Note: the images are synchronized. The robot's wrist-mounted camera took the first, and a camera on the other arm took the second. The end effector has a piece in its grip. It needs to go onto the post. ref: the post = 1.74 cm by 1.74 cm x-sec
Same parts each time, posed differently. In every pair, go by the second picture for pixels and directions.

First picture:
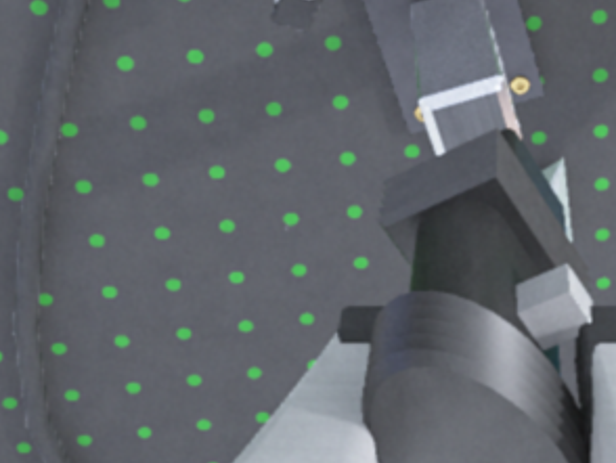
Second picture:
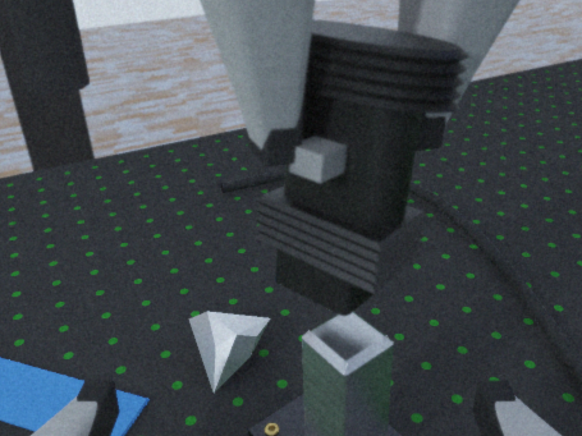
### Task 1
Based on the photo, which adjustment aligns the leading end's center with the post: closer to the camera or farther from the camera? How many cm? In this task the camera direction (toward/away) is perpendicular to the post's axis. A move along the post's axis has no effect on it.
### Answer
0.37 cm closer
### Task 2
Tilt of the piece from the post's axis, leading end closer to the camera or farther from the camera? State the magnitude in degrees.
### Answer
4.8° closer
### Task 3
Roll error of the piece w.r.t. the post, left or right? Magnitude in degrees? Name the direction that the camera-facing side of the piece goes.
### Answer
14.1° right
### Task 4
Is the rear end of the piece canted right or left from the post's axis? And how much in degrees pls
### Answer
5.5° right
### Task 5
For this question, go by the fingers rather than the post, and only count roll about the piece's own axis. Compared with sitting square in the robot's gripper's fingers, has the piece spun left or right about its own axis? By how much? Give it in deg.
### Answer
29.2° right
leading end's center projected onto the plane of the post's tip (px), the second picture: (333, 323)

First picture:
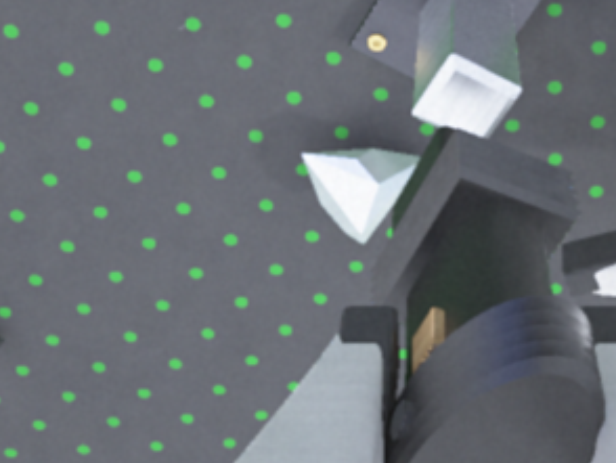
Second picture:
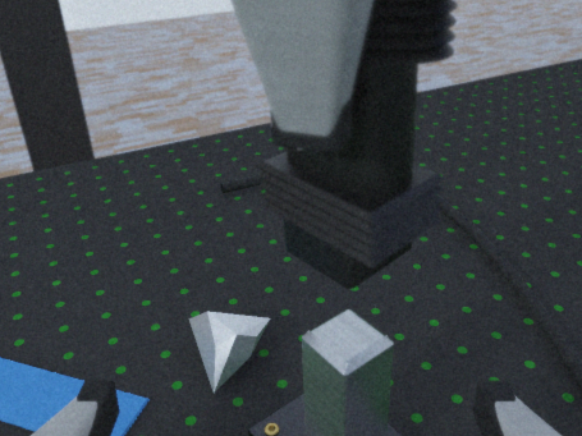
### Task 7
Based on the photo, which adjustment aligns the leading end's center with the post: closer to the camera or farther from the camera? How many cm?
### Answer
0.00 cm
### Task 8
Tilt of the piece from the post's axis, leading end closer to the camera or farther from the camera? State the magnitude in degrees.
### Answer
1.6° farther
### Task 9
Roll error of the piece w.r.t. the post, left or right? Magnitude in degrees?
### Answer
3.8° right
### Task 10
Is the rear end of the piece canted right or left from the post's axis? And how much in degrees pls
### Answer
1.7° left
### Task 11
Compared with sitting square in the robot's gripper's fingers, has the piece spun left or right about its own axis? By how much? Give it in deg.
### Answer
27.5° left
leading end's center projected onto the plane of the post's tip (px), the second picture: (346, 333)

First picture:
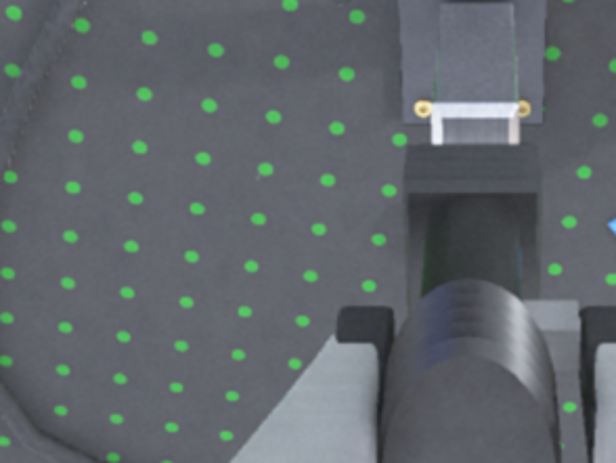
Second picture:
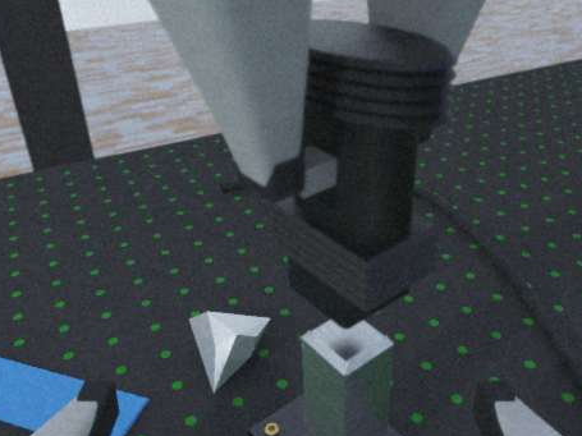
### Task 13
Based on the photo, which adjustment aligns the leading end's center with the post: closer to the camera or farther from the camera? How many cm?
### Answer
0.00 cm
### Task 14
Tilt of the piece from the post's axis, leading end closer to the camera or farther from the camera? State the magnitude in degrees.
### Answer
0.0°
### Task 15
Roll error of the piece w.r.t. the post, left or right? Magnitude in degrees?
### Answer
0.0°
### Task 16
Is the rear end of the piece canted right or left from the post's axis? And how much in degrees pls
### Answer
0.0°
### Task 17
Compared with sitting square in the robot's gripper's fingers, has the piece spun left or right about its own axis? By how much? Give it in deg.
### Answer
0.0°
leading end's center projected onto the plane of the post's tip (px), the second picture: (347, 334)

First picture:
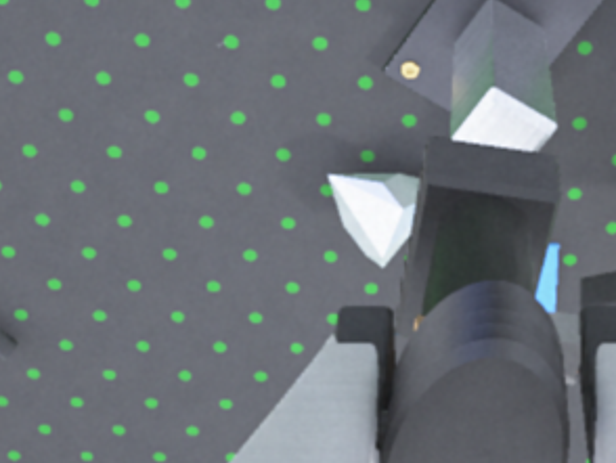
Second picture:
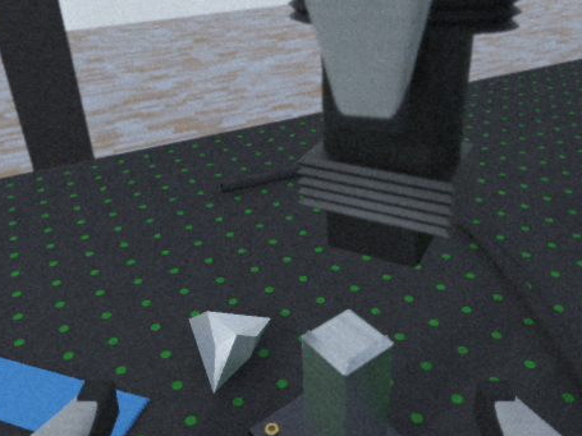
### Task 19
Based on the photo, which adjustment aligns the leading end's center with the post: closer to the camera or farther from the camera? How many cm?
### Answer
0.43 cm closer
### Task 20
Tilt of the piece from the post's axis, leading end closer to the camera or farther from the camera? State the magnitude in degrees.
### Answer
0.5° closer
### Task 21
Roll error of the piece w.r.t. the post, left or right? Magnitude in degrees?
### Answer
24.2° right
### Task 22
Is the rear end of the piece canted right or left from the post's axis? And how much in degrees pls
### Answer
0.4° left
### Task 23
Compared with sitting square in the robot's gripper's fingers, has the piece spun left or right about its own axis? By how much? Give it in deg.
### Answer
10.1° left
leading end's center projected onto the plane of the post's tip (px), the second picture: (380, 324)

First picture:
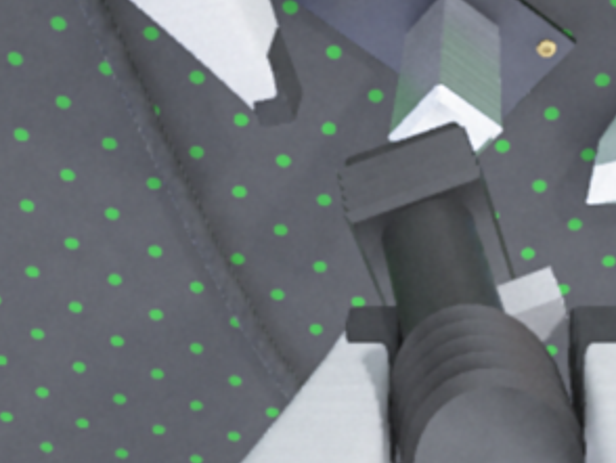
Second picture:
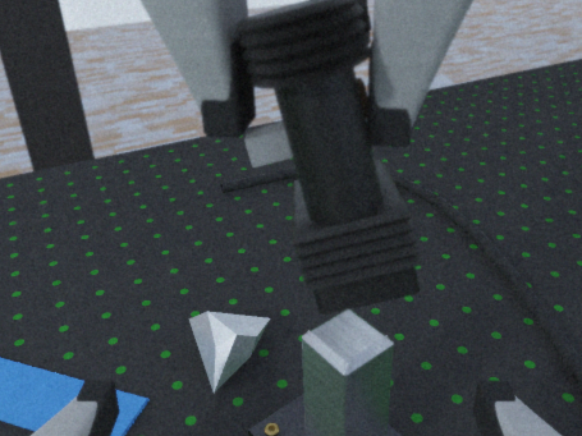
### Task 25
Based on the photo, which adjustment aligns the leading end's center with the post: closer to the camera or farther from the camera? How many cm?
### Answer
0.68 cm farther
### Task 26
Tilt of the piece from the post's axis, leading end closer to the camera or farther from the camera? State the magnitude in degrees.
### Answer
7.2° closer
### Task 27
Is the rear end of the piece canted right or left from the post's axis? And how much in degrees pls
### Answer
13.9° left
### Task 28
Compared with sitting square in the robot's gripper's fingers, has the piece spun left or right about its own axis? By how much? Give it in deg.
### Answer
13.1° right
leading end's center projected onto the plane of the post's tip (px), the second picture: (361, 354)
